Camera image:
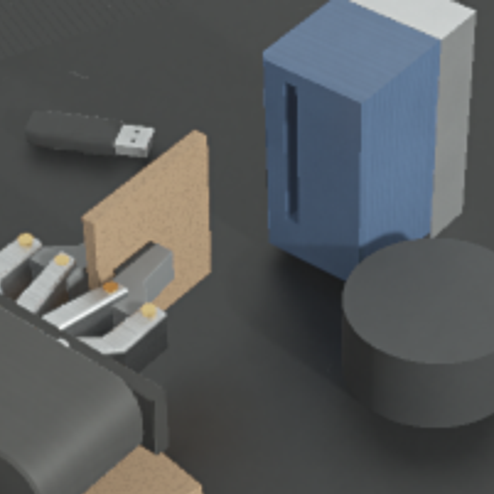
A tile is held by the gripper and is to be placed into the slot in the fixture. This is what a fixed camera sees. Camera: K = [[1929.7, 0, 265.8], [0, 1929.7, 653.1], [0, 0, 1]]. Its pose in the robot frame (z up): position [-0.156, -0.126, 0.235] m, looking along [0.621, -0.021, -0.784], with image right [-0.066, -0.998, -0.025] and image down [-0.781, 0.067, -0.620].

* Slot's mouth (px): (291, 155)
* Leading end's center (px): (203, 202)
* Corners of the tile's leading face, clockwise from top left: (195, 129), (207, 135), (211, 271), (200, 265)
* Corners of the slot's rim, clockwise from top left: (282, 80), (296, 87), (298, 225), (285, 219)
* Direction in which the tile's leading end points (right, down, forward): [0.62, -0.62, 0.47]
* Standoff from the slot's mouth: 40.4 mm
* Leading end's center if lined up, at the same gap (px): (212, 219)
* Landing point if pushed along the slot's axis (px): (282, 139)
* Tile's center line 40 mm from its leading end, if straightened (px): (120, 269)

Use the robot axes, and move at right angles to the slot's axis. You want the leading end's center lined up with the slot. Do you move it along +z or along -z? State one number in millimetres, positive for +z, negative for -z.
-4.9

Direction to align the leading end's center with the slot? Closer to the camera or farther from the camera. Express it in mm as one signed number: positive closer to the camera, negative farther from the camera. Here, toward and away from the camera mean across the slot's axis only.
-1.5

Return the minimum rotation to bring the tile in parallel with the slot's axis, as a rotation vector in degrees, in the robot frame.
[0, 0, 0]

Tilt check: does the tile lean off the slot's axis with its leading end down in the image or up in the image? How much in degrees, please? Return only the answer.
0°

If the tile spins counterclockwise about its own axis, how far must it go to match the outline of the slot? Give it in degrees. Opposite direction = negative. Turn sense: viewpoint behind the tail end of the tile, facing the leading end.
2

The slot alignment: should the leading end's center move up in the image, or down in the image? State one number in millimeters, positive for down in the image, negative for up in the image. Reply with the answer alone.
5.8

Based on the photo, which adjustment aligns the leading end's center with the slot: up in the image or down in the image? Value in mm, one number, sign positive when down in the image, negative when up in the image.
5.8
